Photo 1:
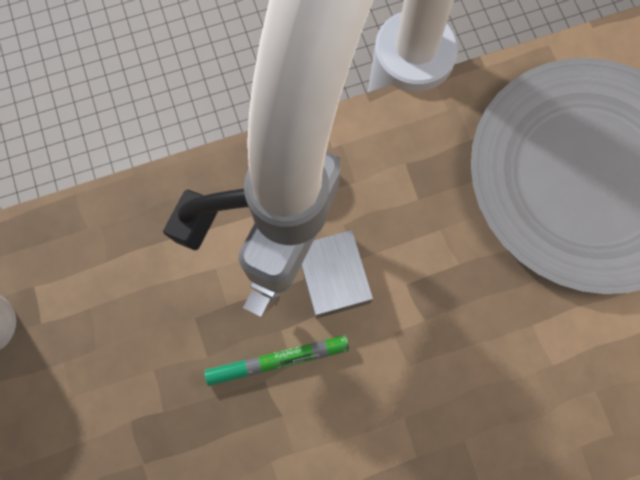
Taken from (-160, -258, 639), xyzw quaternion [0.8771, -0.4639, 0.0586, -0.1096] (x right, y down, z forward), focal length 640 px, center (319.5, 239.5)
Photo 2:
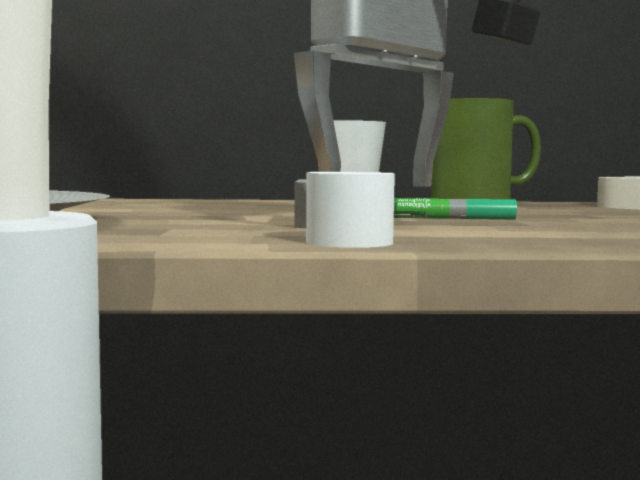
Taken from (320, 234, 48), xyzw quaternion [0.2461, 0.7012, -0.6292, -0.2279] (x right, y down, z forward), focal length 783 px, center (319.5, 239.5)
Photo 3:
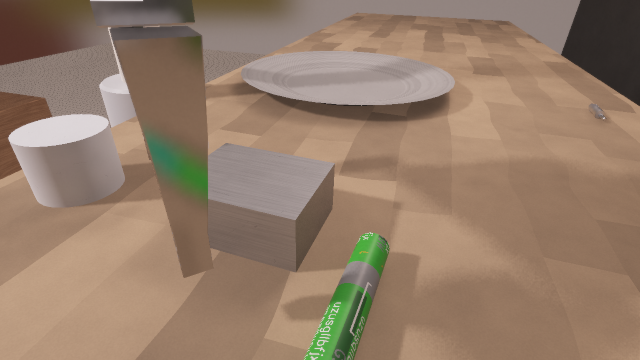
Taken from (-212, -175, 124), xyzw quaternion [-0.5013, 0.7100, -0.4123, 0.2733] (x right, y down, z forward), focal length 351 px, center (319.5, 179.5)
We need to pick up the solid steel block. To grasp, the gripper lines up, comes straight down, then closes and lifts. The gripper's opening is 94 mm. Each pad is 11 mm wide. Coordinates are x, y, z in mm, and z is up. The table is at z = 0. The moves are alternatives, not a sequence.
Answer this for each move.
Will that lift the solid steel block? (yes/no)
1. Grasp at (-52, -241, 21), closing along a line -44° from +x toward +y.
no
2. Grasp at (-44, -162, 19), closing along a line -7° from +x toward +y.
no
